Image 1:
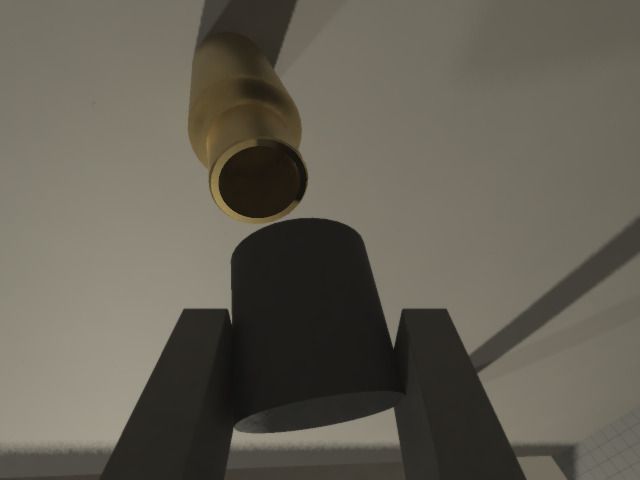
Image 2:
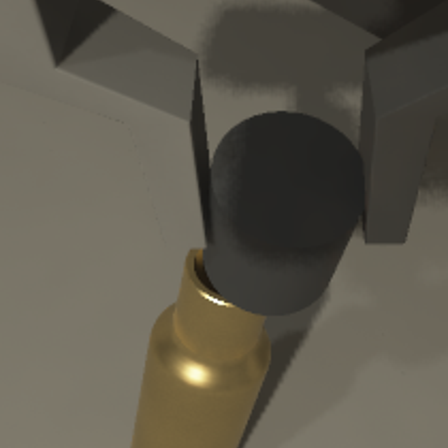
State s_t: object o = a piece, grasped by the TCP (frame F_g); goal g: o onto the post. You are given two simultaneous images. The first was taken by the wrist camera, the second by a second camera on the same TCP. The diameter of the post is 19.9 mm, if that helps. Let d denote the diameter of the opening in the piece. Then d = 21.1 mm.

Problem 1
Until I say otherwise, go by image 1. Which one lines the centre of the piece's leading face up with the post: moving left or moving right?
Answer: left

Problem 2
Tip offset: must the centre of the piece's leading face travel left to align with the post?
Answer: yes

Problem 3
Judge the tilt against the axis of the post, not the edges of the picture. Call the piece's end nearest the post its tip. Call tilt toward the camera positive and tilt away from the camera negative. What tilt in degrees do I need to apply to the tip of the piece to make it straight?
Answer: -15°

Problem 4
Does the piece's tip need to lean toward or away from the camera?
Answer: It needs to lean away from the camera.

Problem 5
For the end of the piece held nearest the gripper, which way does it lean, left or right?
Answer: left

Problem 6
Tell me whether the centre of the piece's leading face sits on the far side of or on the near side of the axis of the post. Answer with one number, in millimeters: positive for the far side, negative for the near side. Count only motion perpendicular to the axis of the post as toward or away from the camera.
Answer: 9.2

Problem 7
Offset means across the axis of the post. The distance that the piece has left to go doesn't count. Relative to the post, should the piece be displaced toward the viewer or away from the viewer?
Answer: Toward the viewer
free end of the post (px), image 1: (260, 184)
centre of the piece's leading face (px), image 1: (299, 258)
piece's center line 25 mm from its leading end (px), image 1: (319, 399)
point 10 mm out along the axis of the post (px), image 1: (267, 211)
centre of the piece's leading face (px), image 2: (269, 255)
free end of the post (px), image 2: (232, 268)
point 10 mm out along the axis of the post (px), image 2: (241, 235)
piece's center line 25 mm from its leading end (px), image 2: (288, 184)
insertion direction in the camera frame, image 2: [-0.24, 0.62, 0.75]
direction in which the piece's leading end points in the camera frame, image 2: [-0.15, 0.38, 0.91]
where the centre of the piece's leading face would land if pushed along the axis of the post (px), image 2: (253, 303)
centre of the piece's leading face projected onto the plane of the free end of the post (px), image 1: (285, 216)

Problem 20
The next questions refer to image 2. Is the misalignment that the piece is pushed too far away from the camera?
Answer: No

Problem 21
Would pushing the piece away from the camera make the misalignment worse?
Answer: No
